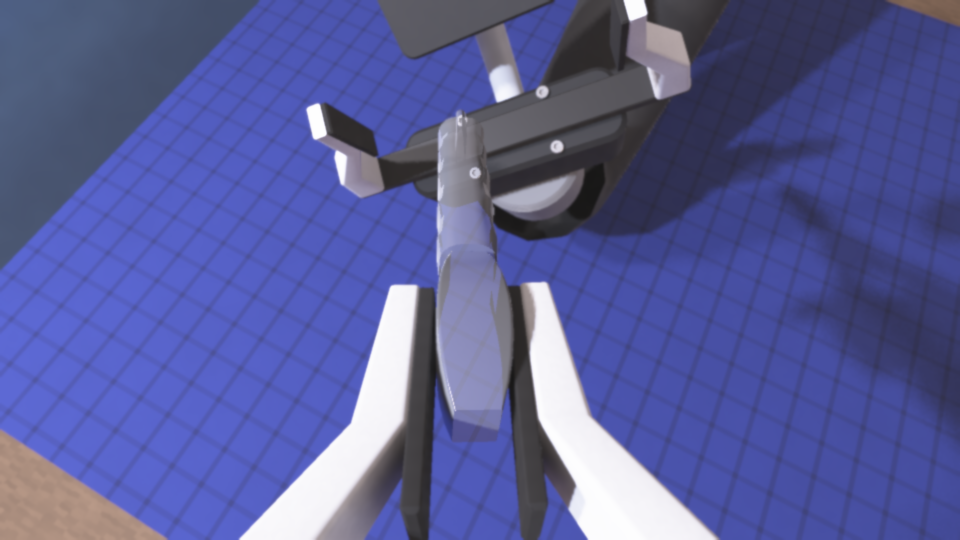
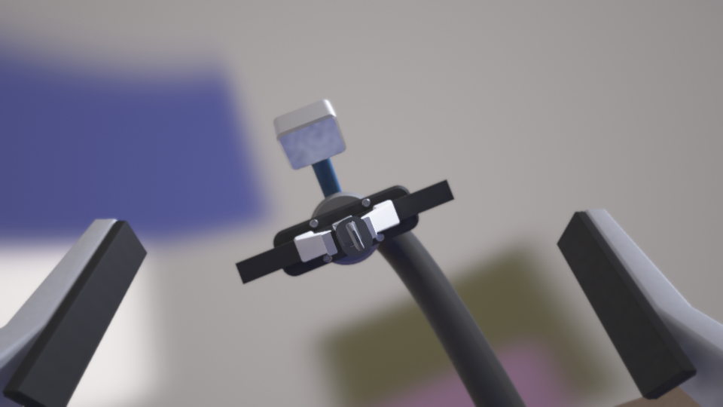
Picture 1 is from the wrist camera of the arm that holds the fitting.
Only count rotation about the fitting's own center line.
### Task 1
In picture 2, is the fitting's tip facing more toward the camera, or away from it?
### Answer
toward
